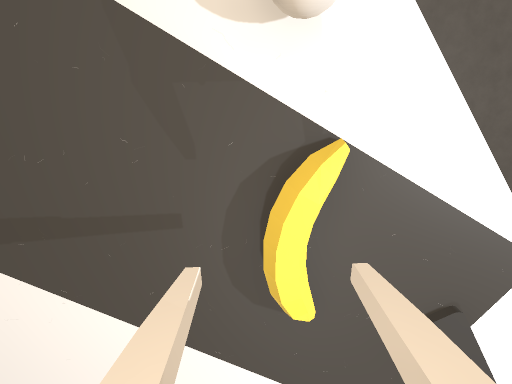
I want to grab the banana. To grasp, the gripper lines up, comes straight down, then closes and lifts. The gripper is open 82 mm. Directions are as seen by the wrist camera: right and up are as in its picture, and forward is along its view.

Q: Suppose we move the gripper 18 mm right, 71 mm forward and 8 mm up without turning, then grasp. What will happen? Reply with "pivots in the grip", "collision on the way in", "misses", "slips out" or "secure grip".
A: secure grip

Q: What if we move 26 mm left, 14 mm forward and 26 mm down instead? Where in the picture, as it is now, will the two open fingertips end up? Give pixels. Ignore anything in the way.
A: (163, 310) and (299, 307)

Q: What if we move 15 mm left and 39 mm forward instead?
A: (191, 256) and (308, 253)

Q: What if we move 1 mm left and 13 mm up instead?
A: (199, 251) and (349, 248)

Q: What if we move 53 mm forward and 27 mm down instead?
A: (216, 288) and (325, 285)

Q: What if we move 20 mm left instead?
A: (165, 275) and (315, 271)

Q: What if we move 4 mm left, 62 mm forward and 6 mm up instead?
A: (213, 241) and (316, 238)

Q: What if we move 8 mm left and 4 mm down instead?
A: (185, 283) and (336, 279)
